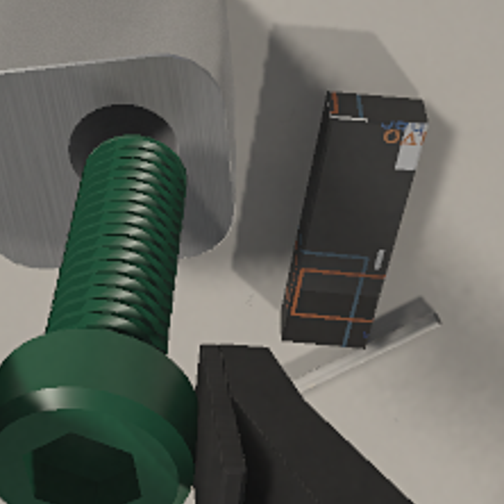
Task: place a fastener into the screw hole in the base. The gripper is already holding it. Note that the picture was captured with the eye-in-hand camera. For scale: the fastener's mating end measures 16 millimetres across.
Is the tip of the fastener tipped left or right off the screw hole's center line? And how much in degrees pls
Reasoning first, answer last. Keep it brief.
Tip at [135, 177]
50 mm back along its center line: [92, 420]
If it were straight, that would be at [109, 422]
The difference has a component of 17.6 px left
At about 8.55 px/mm, that's 17.6 / 8.55 = 2.1 mm
Its tail end leans asin(2.1 / 50) = 2° that way, so its tip points right
=> right, 2°
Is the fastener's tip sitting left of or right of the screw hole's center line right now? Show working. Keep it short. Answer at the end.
Tip at [135, 177], screw hole at [123, 152]
Gap along the axis ≈ 11.0 mm
Pushed straight in, it lands at [139, 137]
Its miss has a component of 13.7 px right
Scale that way ≈ 6.41 px/mm
Offset = 13.7 / 6.41 = 2.1 mm
=> right
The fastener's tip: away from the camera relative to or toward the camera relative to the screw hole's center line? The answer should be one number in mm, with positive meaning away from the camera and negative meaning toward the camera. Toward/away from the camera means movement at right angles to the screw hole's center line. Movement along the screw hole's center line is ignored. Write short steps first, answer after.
Tip at [135, 177], screw hole at [123, 152]
Gap along the axis ≈ 11.0 mm
Pushed straight in, it lands at [139, 137]
Its miss has a component of 16.8 px toward the camera
Scale that way ≈ 5.43 px/mm
Offset = 16.8 / 5.43 = 3.1 mm
=> -3.1
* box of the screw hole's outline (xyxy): [68, 103, 179, 197]
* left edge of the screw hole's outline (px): [68, 146]
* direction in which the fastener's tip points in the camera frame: [0.14, -0.66, 0.74]
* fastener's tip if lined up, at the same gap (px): [118, 193]
